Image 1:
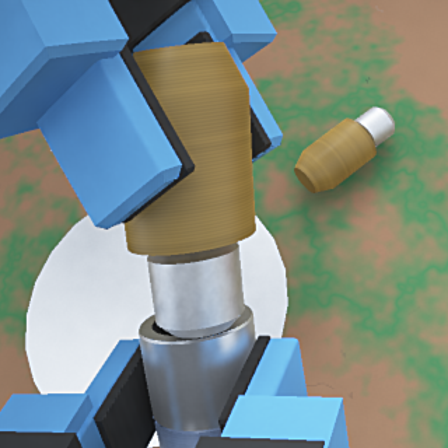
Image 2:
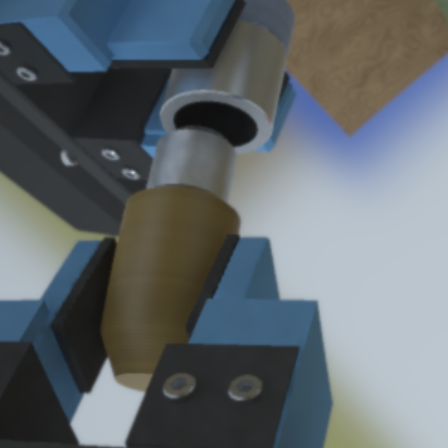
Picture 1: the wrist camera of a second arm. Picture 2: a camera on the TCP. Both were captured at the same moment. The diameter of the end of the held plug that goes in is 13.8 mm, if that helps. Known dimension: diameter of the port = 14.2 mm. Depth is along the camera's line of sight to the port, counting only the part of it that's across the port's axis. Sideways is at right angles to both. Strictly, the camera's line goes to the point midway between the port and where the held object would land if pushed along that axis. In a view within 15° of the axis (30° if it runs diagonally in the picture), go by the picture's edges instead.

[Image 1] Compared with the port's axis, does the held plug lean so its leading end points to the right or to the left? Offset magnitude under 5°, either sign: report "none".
none

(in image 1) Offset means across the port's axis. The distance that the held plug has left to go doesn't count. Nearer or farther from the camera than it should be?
nearer
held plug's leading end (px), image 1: (201, 326)
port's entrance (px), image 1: (195, 319)
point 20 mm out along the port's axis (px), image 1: (181, 196)
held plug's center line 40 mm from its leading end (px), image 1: (179, 59)
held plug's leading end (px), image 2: (199, 141)
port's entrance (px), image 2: (215, 125)
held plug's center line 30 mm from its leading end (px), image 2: (166, 309)
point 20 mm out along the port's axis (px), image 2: (192, 235)
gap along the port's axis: 1 mm
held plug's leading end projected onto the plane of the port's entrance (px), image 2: (199, 138)
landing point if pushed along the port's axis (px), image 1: (202, 329)

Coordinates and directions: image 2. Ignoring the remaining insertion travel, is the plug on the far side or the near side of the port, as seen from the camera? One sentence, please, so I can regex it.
It is on the far side.

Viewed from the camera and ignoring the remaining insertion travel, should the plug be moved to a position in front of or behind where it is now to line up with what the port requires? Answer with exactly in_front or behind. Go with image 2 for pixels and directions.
in_front
